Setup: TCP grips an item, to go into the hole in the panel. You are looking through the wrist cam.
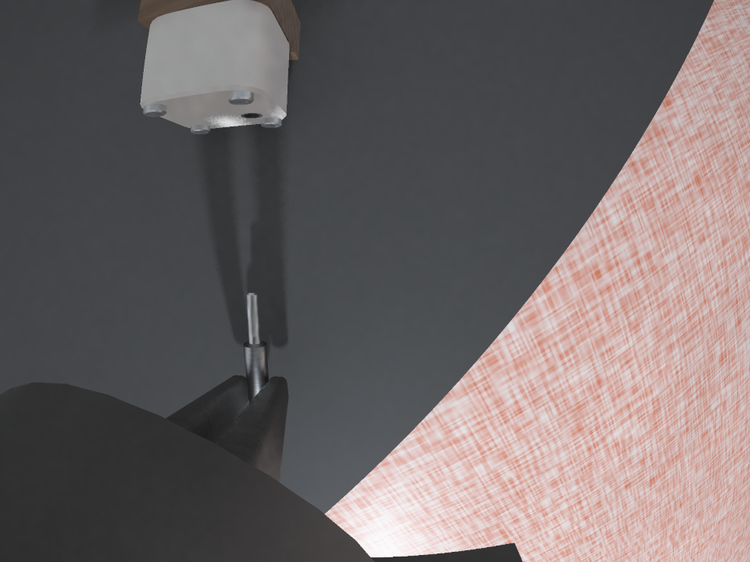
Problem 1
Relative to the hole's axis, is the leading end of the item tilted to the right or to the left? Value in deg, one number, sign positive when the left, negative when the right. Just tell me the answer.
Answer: -1.2
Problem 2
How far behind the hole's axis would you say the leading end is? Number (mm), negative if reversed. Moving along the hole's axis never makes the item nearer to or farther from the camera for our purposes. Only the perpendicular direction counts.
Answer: 6.8
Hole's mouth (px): x=251, y=115
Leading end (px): x=252, y=292
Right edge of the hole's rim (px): x=259, y=115
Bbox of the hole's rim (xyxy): [244, 113, 259, 117]
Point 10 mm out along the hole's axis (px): x=250, y=147
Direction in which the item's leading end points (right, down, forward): [0.03, -0.98, -0.18]
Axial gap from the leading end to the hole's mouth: 56.0 mm
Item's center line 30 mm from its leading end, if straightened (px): x=259, y=376
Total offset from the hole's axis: 6.8 mm
